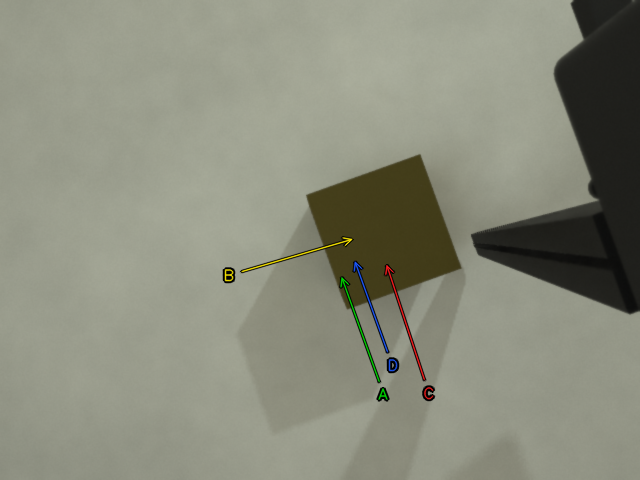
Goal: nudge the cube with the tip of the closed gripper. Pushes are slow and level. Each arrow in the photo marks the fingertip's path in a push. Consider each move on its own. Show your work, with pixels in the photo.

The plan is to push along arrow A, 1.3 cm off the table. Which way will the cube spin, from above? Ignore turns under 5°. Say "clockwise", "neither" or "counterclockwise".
Center of mass: (375, 233)
Path: (379, 381) to (342, 278)
Looking along the push, its line passes 2.1 cm left of the center of mass.
Pushing on the left turns it clockwise.
Answer: clockwise

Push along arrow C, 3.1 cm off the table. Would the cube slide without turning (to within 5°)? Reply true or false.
Center of mass: (375, 233)
Path: (424, 379) to (387, 265)
Looking along the push, its line passes 0.1 cm left of the center of mass.
That leaves almost no lever to turn it.
Answer: true

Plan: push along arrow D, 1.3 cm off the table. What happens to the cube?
Center of mass: (375, 233)
Path: (387, 351) to (355, 262)
Looking along the push, its line passes 1.3 cm left of the center of mass.
Pushing on the left turns it clockwise.
Answer: It slides, and turns clockwise by about 15° (seen from above).
